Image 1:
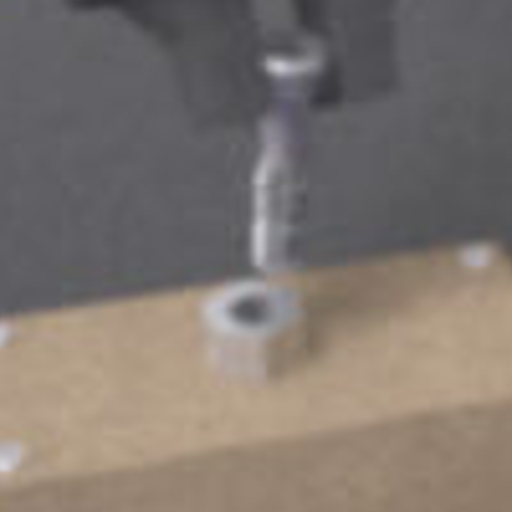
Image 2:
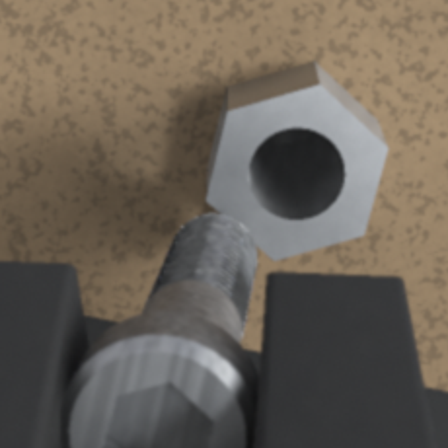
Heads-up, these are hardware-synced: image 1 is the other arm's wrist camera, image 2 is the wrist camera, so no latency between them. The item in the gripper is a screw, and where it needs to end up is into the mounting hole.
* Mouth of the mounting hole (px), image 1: (253, 309)
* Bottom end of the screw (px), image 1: (277, 261)
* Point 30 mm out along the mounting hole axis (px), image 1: (241, 150)
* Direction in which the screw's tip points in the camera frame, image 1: [-0.08, 0.86, 0.51]
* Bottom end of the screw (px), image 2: (213, 254)
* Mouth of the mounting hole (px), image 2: (296, 174)
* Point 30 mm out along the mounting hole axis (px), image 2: (317, 303)
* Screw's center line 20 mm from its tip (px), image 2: (191, 325)
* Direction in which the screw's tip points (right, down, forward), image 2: [0.04, -0.20, 0.98]
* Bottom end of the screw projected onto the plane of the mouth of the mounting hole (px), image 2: (214, 242)
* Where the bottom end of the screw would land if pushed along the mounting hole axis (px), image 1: (279, 276)
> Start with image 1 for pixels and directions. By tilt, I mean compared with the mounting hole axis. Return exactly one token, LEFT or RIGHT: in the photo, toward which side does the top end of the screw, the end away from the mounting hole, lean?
RIGHT
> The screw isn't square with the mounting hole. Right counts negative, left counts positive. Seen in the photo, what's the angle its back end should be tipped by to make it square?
6°
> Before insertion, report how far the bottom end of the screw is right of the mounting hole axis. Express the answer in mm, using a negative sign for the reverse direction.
4.6
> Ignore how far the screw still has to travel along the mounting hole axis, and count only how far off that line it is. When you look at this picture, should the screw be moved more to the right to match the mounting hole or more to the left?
left
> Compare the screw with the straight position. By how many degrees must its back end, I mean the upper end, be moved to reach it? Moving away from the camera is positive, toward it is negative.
+3°
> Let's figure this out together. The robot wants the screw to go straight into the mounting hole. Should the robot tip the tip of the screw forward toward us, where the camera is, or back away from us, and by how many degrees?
Forward toward us, 3 degrees.
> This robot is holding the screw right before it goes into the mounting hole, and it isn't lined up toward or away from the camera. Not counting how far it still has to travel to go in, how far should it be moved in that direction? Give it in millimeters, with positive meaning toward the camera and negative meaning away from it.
+8.8 mm
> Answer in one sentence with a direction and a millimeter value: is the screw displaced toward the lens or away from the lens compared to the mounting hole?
It is displaced 8.8 mm away from the lens.
